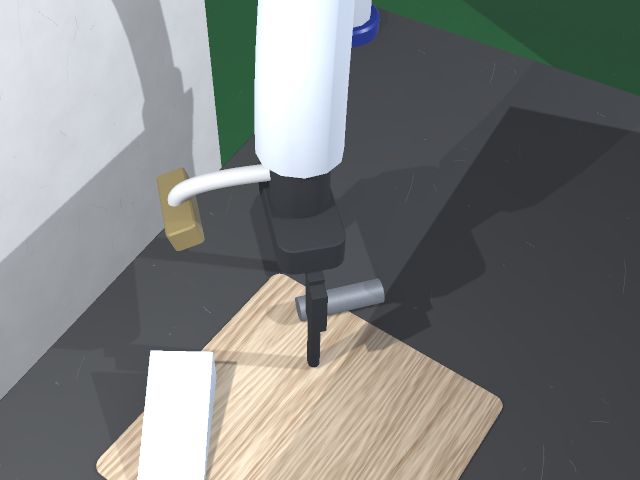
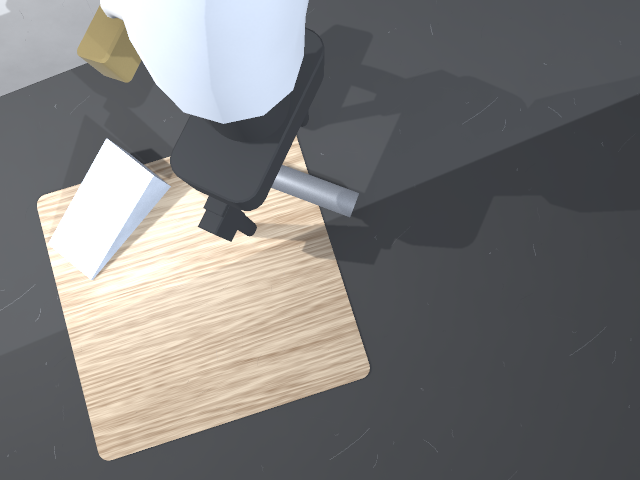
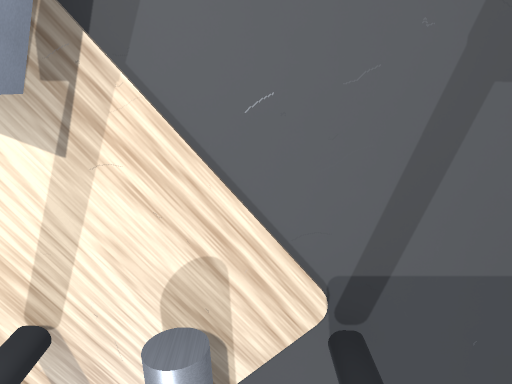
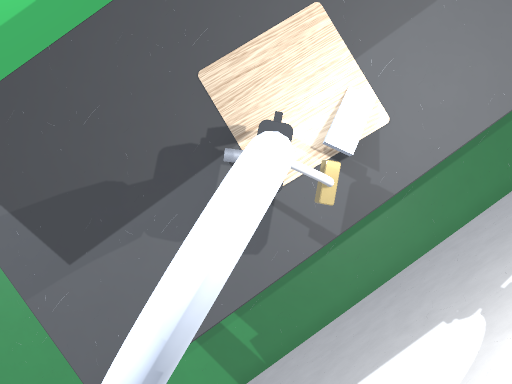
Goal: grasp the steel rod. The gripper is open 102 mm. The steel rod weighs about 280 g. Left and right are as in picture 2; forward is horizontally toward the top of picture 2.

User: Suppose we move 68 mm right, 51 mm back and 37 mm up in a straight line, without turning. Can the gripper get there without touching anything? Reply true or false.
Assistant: true
